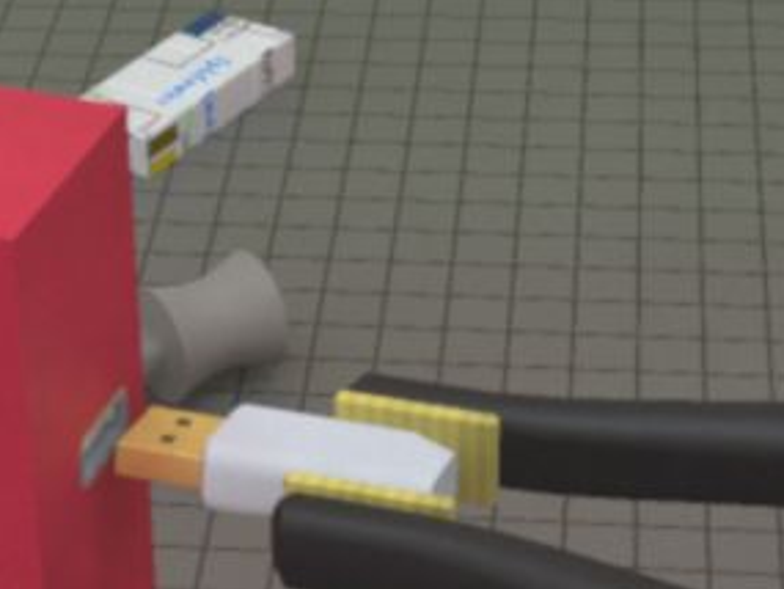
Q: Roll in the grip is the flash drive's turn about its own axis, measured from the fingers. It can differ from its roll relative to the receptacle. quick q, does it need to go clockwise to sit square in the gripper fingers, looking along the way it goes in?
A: no
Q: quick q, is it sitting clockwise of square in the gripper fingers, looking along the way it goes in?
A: yes
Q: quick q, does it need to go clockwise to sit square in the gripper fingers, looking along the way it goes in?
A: no
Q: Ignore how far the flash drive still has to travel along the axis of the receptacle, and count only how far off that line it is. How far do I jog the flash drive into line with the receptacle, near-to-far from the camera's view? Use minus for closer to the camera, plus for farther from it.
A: -4.4 mm
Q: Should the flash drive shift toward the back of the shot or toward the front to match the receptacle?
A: Toward the front
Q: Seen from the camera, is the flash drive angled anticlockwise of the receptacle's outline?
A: No
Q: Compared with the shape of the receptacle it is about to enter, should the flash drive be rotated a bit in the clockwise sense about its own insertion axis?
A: No
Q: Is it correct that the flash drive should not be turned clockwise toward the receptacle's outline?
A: Yes
